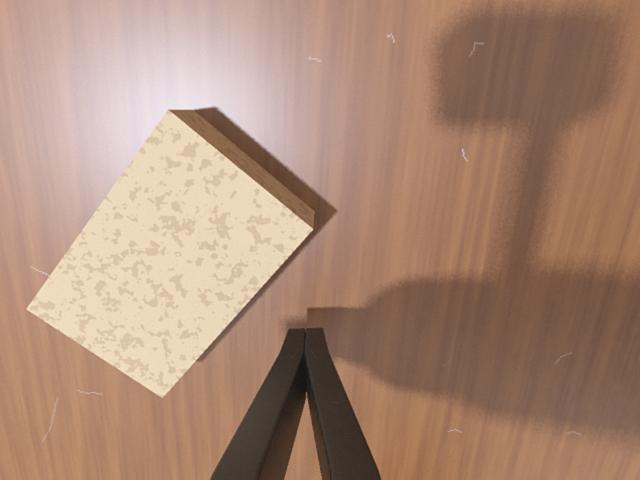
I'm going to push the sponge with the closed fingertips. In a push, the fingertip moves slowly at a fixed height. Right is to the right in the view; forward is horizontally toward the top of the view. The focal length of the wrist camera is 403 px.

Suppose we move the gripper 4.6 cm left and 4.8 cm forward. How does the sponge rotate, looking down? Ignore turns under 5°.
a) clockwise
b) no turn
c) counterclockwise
c

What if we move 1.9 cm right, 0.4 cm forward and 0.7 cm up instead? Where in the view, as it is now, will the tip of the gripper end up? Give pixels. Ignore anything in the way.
(352, 351)

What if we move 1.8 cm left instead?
(264, 350)

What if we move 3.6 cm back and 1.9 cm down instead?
(308, 392)
